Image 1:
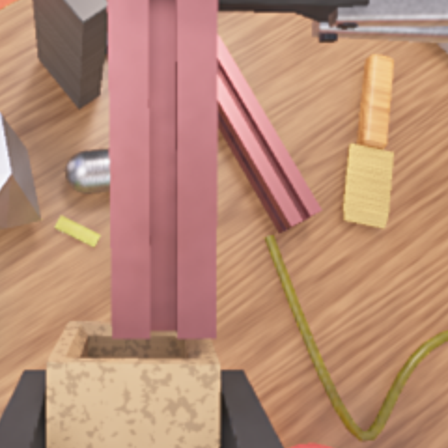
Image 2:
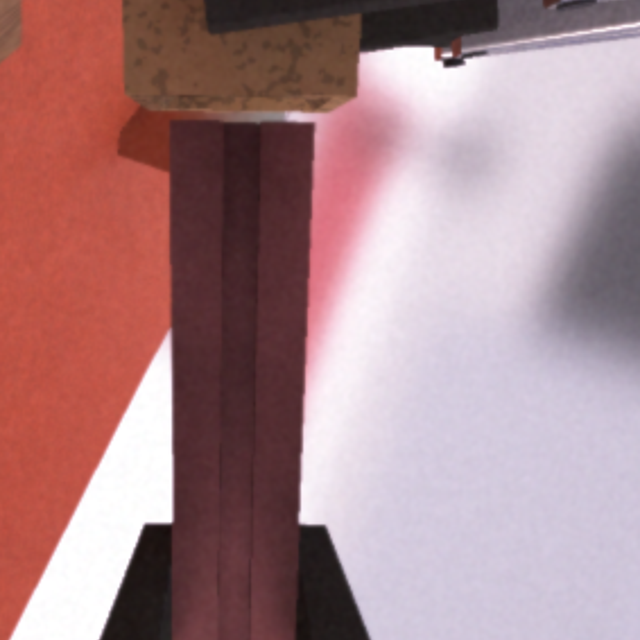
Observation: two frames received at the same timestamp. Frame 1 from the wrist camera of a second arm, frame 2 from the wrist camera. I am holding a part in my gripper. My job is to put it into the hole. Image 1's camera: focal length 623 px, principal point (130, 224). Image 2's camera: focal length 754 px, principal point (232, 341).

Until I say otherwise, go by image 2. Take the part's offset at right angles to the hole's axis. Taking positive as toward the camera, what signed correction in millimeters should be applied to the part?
-5.8 mm
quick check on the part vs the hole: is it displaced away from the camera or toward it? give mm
toward the camera, 5.8 mm
